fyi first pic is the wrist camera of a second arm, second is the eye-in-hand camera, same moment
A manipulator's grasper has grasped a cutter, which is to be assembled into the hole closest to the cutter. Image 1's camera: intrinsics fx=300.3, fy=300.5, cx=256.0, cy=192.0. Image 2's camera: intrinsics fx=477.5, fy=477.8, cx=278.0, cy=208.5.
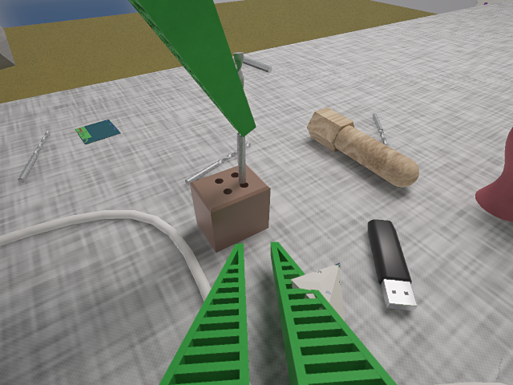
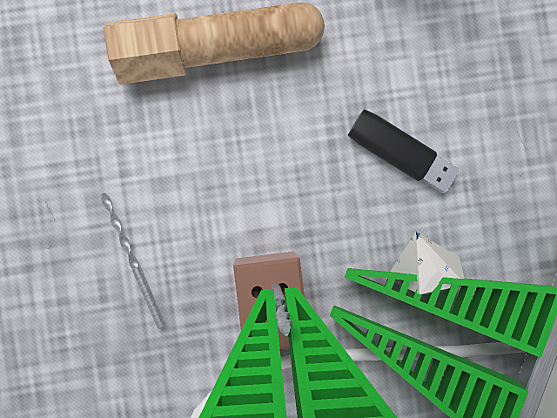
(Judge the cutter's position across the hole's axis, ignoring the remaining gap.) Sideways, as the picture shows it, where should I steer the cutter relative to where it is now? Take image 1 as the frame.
Further right
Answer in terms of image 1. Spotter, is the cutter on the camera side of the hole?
No
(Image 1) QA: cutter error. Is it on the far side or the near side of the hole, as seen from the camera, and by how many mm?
Far side, 2.4 mm
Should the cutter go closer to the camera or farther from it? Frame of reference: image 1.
Closer
